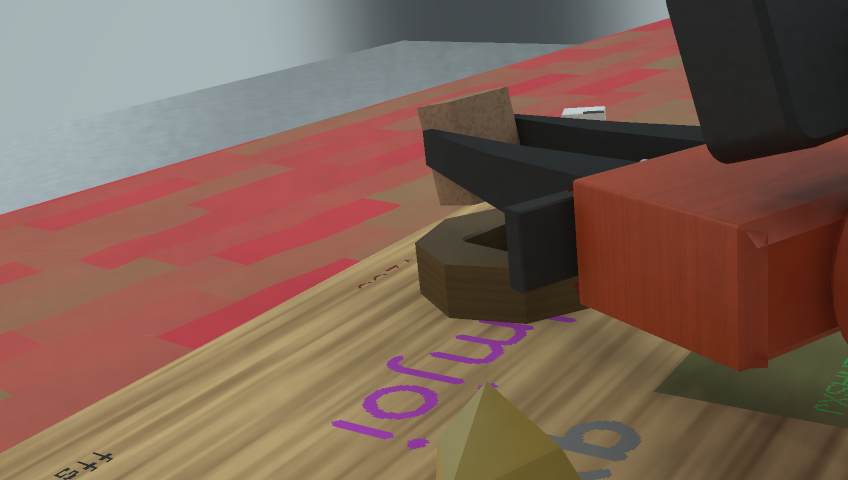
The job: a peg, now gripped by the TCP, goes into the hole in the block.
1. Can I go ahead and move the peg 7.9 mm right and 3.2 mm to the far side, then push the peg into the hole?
Not yet. Swing the peg's top 8.2° right and 8.5° to the near side, pivoting on its leading end. Turn it 12.7° counterclockwise, as seen from its top. Then make that move, and guide it straight in.
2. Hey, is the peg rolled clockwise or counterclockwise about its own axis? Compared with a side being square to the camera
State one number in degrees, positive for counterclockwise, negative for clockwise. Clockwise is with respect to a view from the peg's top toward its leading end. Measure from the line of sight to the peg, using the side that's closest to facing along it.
+30.7
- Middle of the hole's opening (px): (510, 235)
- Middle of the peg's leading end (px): (484, 196)
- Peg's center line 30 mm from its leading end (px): (464, 109)
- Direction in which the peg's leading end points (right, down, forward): [0.23, 0.96, 0.16]
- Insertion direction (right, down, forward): [0.10, 0.94, 0.32]
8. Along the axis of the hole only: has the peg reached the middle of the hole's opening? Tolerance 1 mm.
No
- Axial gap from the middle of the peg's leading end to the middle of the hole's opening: 15.8 mm
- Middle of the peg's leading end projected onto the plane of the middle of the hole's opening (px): (488, 240)
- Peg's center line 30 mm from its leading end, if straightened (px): (477, 109)
